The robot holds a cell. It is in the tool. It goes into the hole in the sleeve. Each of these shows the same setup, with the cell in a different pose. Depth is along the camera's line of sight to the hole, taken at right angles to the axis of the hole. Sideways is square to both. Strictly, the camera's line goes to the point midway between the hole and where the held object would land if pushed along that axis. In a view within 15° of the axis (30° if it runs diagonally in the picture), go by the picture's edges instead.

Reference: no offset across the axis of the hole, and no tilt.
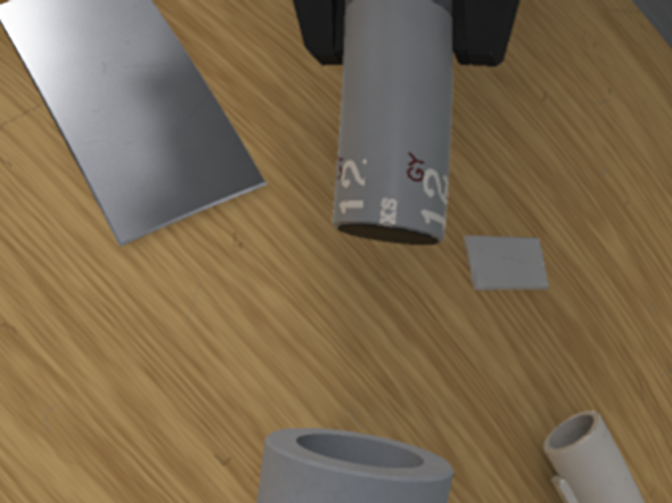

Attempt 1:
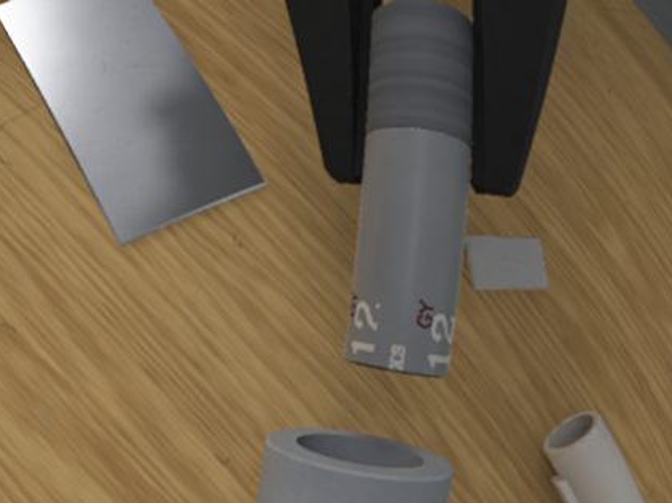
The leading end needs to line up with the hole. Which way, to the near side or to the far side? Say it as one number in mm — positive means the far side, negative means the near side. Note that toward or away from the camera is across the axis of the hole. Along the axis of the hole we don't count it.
-4.8
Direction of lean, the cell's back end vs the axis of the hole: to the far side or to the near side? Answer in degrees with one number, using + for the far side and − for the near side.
0
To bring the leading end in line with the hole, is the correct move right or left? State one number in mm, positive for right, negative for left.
-2.9
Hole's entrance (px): (360, 449)
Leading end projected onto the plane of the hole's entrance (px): (382, 446)

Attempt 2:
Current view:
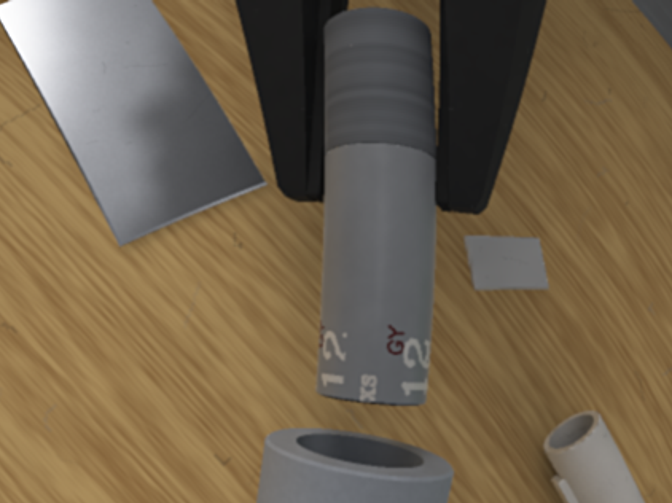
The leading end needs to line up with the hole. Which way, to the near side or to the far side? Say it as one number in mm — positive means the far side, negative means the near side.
+0.4
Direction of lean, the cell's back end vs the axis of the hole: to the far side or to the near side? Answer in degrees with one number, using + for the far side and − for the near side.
+2
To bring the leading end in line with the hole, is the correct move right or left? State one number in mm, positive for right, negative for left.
-0.3
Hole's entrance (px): (360, 449)
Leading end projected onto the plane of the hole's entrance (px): (362, 450)

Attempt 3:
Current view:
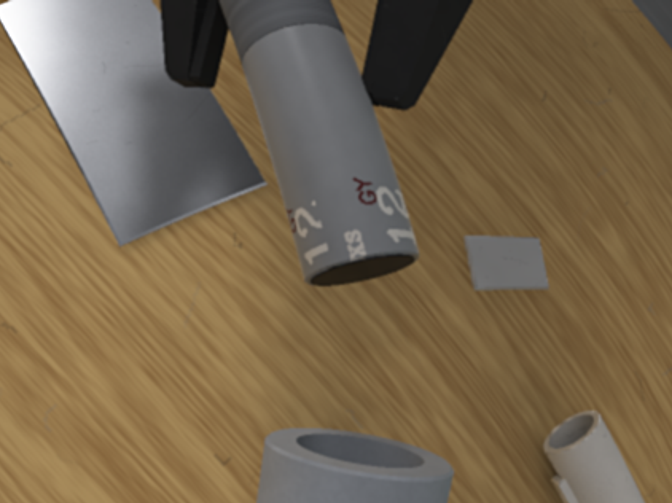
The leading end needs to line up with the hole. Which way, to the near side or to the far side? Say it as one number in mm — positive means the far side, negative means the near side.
+4.3
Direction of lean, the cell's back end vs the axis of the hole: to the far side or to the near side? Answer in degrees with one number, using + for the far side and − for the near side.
+6
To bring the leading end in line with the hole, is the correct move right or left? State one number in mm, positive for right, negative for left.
+2.6
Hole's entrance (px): (360, 449)
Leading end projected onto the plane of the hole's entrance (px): (339, 453)

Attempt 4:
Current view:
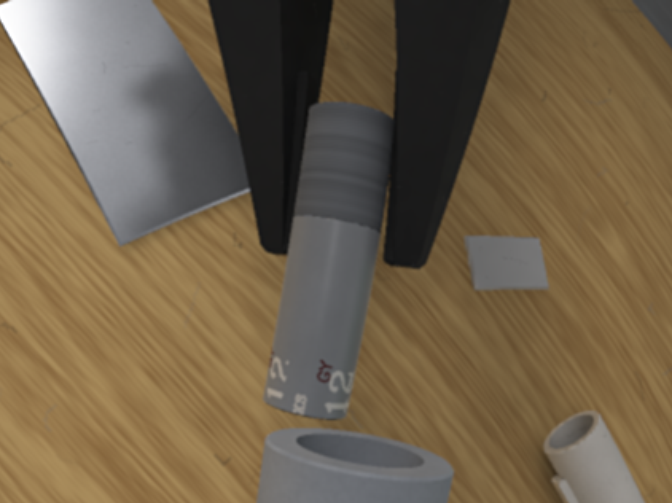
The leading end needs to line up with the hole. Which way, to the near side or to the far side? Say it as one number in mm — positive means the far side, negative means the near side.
-23.1
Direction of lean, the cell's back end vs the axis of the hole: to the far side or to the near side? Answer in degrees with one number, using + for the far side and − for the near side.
-2
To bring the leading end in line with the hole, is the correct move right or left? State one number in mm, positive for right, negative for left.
+9.0
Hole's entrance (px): (360, 449)
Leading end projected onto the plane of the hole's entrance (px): (303, 412)

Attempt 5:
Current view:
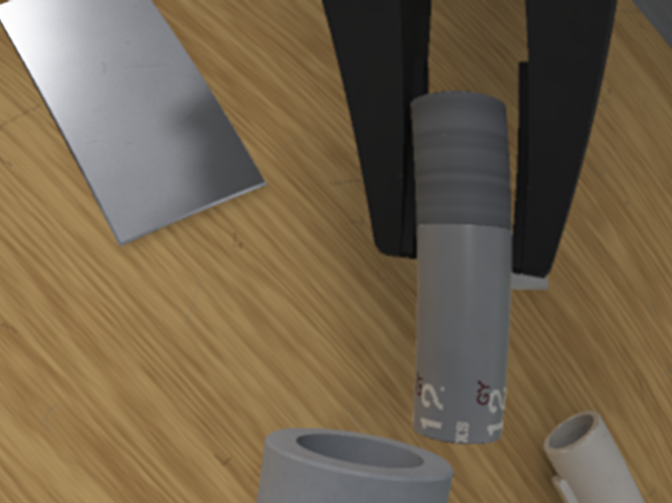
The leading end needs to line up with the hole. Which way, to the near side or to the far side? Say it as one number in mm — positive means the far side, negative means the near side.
-17.6
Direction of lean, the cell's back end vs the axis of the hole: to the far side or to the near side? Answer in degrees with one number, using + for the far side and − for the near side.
-5
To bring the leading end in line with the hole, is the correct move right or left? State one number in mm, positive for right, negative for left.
-13.2
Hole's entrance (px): (360, 449)
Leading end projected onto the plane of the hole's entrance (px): (454, 444)
